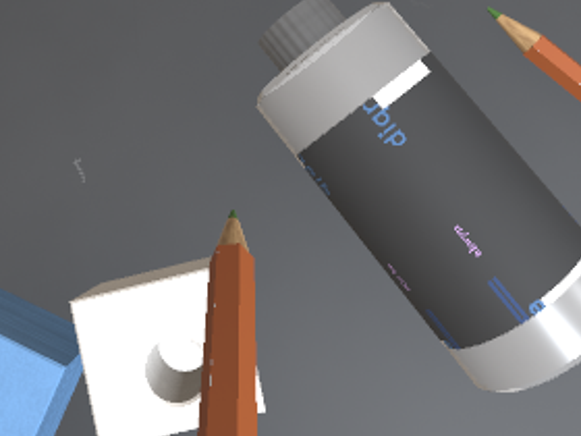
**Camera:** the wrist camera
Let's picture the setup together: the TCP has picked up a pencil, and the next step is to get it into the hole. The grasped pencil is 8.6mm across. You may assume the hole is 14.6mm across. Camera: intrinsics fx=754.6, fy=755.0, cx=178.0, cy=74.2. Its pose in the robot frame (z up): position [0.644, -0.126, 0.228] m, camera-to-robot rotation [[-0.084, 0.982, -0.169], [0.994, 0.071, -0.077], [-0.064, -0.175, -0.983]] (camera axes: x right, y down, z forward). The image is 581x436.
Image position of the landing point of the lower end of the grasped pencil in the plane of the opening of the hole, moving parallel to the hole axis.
(232, 211)
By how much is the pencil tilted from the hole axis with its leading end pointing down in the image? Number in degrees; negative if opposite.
-33.7
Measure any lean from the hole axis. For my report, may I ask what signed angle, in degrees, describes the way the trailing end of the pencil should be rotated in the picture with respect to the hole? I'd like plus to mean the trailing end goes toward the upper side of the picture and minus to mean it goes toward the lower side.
+33.7°
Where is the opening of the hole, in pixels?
(176, 370)
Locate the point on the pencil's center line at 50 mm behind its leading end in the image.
(227, 401)
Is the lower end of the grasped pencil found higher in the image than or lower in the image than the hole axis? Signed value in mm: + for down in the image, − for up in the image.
-36.1
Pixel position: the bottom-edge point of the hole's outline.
(175, 403)
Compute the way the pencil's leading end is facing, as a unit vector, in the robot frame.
[-0.56, -0.02, -0.83]
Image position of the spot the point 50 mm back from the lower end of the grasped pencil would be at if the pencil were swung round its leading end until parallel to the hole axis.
(235, 212)
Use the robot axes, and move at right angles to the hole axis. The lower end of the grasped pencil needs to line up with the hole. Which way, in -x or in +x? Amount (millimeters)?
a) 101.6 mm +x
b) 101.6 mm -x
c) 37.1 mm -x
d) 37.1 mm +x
d
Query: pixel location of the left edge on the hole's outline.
(144, 369)
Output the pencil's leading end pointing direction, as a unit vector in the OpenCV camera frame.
[0.08, -0.40, 0.91]
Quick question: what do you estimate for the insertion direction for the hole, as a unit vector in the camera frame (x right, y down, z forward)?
[0.06, 0.17, 0.98]
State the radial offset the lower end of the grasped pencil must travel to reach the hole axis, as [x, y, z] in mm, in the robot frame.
[37.1, -10.3, 0.0]
